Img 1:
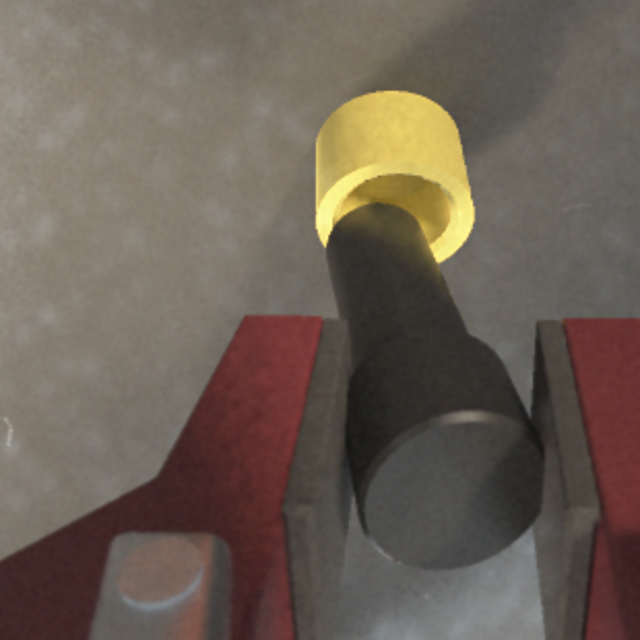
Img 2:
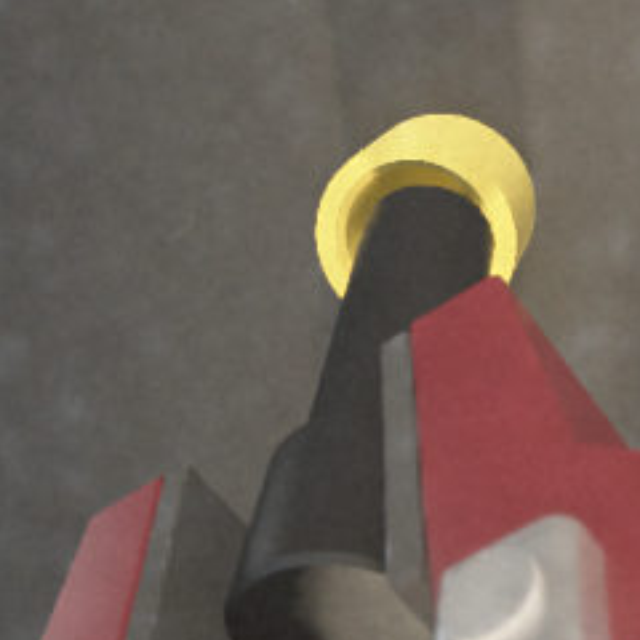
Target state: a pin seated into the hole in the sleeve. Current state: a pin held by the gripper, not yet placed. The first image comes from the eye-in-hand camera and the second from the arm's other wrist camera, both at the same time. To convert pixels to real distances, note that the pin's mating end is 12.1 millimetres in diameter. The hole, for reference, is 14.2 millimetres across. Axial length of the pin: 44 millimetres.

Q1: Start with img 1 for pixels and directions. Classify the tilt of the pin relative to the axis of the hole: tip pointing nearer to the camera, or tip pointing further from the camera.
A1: Further

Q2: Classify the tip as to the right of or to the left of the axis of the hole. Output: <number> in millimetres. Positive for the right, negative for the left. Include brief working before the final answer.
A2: Tip at (375, 245), hole at (396, 220)
Gap along the axis ≈ 3.9 mm
Pushed straight in, it lands at (373, 223)
Its miss has a component of 23.0 px to the left
Scale that way ≈ 8.02 px/mm
Offset = 23.0 / 8.02 = 2.9 mm
So: -2.9

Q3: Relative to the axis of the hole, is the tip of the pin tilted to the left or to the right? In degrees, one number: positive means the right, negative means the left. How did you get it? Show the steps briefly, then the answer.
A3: Tip at (375, 245)
30 mm back along its center line: (422, 390)
If it were straight, that would be at (392, 464)
The difference has a component of 36.6 px to the right
At about 10.59 px/mm, that's 36.6 / 10.59 = 3.5 mm
Its rear end leans asin(3.5 / 30) = 7° that way, so its tip points to the left
So: -7
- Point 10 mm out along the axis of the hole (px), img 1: (402, 280)
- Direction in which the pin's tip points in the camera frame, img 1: [-0.22, -0.39, 0.89]
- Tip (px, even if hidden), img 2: (429, 235)
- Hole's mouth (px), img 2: (413, 240)
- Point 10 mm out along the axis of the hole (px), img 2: (388, 270)
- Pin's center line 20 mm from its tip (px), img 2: (399, 380)
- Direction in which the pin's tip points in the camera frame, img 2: [0.16, -0.56, 0.82]
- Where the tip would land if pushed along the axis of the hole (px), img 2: (437, 224)
